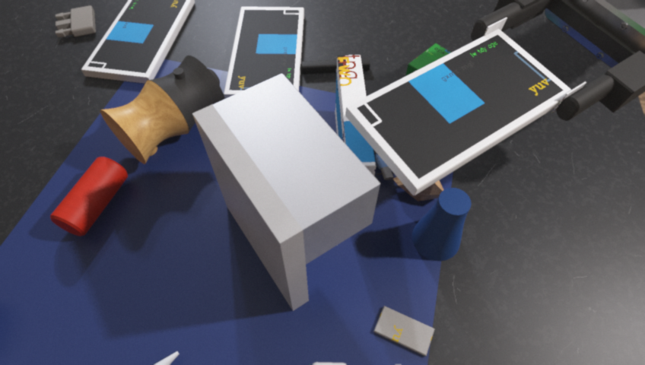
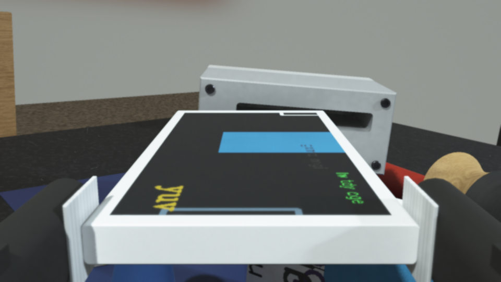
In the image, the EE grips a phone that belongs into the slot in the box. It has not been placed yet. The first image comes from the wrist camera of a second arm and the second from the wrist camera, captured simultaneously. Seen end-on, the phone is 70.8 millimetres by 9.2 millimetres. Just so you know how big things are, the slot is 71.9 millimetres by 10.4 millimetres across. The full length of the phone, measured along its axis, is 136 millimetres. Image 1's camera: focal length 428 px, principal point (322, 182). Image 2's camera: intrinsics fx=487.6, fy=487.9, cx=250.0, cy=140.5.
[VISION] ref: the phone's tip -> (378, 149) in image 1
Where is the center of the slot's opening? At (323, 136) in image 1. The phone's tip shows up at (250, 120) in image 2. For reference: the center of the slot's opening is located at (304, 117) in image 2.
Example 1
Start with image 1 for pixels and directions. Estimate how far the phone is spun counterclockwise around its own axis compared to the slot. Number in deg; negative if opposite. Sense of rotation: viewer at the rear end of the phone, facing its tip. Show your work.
Across its tip, its midline runs from (345, 111) to (415, 193)
Matched to the slot, that would run from (345, 113) to (416, 190)
So it's rolled about 5° counterclockwise
So: 5
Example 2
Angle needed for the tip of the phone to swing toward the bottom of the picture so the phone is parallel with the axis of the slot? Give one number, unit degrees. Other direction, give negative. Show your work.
Tip at (378, 149)
50 mm back along its center line: (439, 115)
If it were straight, that would be at (439, 115)
The difference has a component of 0.5 px toward the top of the picture
At about 1.54 px/mm, that's 0.5 / 1.54 = 0.3 mm
Its rear end leans asin(0.3 / 50) = 0° that way
So: 0
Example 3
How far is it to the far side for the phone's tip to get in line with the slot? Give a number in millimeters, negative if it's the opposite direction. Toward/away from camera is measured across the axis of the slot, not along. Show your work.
Image 1: tip at (378, 149), slot at (323, 136)
Image 2: tip at (250, 120), slot at (304, 117)
Let g be the gap along the axis, d the offset away from image 1's camera, and s the offset downward in image 1
s ≈ 23.7 mm
In image 1 it looks 26.2 mm out along the axis: 0.93 g - 0.36 d + 0.02 s = 26.2
In image 2 it looks -11.0 mm out along the axis: 0.23 g + 0.97 d - 0.03 s = -11.0
Solving: g = 21.6 mm, d = -15.7 mm
So: 15.7
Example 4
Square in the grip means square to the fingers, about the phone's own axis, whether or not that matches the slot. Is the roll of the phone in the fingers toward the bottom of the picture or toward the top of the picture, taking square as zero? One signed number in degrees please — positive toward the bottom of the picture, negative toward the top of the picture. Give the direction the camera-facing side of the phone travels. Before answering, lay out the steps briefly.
Across its tip, its midline runs from (345, 111) to (415, 193)
Square in the fingers, that would run from (345, 111) to (415, 193)
So it's rolled about 0°
So: 0
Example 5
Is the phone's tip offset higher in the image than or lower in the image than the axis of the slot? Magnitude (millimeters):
Lower, 23.7 mm
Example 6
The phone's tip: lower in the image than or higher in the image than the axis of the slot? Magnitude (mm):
Lower, 23.7 mm
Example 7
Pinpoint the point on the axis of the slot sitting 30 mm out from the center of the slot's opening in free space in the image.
(361, 116)
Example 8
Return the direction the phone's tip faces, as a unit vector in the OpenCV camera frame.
[-0.83, 0.47, -0.29]
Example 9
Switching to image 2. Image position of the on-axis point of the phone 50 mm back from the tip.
(250, 145)
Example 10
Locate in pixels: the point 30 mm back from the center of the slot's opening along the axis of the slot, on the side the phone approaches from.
(311, 130)
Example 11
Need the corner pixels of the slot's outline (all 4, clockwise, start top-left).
(236, 102), (373, 113), (370, 132), (235, 121)
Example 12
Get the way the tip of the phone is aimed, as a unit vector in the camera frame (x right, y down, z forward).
[0.00, -0.23, 0.97]
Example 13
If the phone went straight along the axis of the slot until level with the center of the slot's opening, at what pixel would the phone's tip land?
(250, 111)
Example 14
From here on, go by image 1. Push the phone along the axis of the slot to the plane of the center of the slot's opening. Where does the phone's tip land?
(349, 165)
